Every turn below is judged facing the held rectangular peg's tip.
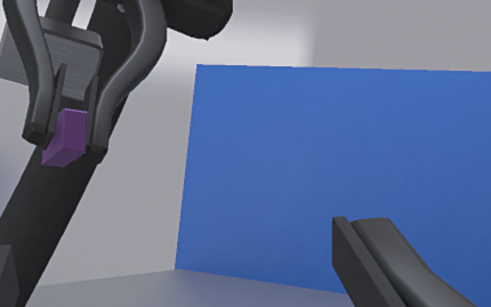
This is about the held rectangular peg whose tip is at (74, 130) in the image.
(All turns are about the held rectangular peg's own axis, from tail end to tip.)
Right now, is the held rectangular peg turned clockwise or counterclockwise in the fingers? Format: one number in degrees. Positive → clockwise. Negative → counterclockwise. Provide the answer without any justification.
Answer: -12.2
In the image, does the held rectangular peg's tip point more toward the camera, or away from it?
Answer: toward
